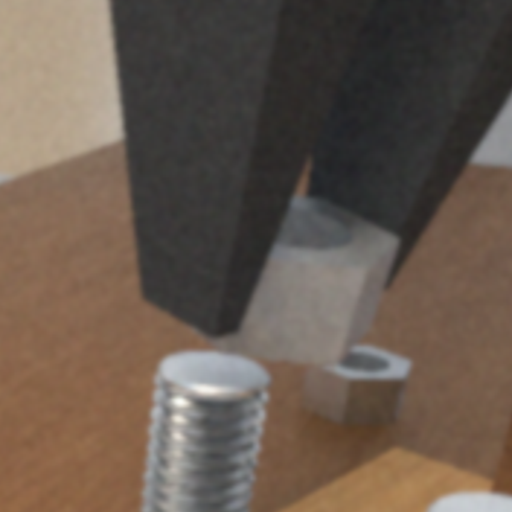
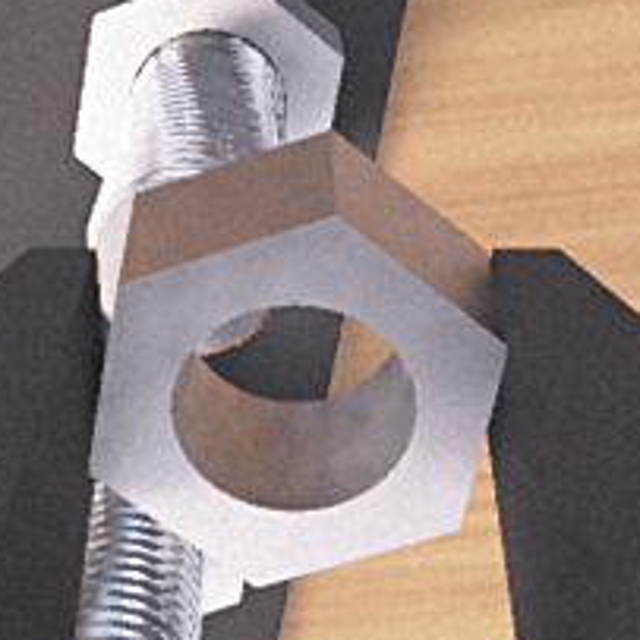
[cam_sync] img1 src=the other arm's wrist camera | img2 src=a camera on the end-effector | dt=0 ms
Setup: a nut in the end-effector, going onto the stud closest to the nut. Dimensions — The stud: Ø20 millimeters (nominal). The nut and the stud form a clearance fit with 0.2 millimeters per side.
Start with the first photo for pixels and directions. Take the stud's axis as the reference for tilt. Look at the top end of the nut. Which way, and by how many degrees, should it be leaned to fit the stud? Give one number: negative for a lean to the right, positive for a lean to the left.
+6°

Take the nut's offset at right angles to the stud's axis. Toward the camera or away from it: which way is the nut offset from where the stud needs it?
Away

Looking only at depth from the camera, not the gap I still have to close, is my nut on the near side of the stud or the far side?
It's on the far side.

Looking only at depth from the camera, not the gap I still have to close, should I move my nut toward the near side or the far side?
Toward the near side.

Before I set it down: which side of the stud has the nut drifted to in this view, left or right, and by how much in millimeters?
Right, 7 millimeters

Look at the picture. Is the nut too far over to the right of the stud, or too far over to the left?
right

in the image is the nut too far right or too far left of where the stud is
too far right

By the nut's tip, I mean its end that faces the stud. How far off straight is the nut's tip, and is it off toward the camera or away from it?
5°, away from the camera

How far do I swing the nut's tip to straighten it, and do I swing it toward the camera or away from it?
5°, toward the camera
